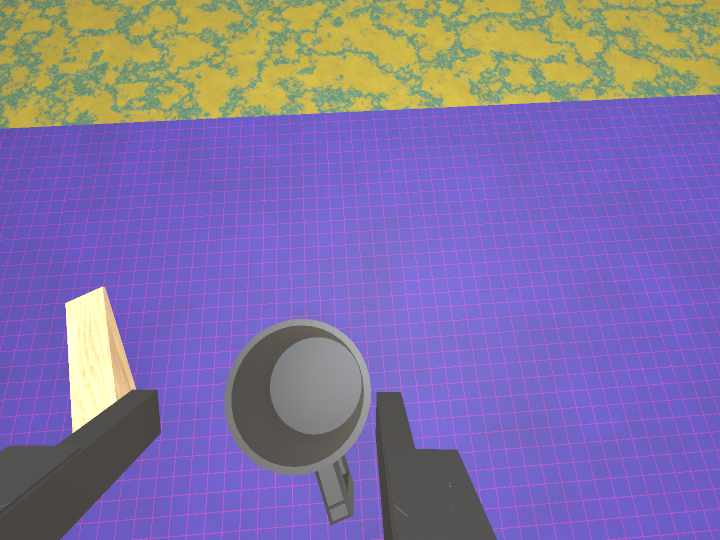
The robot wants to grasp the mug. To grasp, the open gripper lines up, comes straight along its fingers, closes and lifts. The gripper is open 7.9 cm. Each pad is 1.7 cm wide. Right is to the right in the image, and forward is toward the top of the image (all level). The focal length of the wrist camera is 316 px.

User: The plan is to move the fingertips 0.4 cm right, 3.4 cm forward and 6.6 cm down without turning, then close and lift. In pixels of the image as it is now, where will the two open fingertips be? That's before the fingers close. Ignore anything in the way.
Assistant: [243, 334] and [375, 336]

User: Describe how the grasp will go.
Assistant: It's held firmly, and lifts cleanly.
